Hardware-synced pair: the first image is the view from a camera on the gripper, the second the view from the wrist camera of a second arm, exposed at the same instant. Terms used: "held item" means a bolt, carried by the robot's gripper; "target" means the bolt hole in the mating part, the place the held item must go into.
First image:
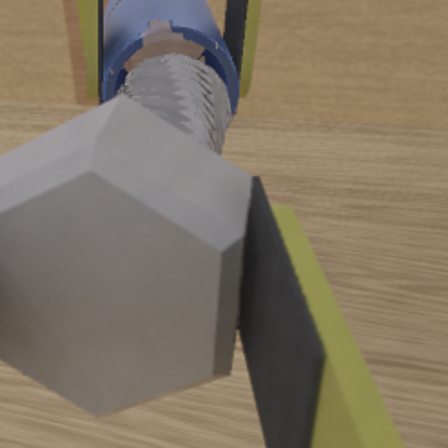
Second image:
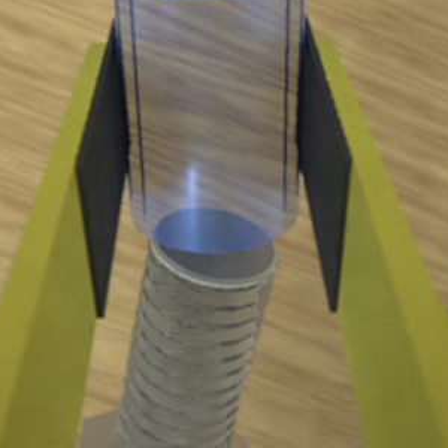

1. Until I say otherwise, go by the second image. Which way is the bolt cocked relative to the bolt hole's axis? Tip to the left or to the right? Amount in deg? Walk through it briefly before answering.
Tip at [215, 240]
30 mm back along its center line: [181, 393]
If it were straight, that would be at [219, 394]
The difference has a component of 37.3 px to the left
At about 6.06 px/mm, that's 37.3 / 6.06 = 6.2 mm
Its tail end leans asin(6.2 / 30) = 12° that way, so its tip points to the right
So: right, 12°
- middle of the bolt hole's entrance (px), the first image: [171, 96]
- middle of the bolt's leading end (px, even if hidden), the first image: [173, 108]
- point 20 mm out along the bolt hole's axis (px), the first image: [179, 137]
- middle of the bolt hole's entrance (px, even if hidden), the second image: [214, 205]
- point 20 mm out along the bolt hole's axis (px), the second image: [217, 315]
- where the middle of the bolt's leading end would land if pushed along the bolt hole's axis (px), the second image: [214, 205]
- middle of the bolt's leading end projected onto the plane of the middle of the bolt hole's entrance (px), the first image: [171, 96]
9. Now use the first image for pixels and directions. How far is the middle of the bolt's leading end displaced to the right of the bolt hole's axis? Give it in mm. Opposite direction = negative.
0.0
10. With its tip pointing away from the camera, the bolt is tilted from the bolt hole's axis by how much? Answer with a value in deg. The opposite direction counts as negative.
3
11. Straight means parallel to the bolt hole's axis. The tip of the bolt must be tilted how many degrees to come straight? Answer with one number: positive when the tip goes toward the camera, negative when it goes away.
+3°
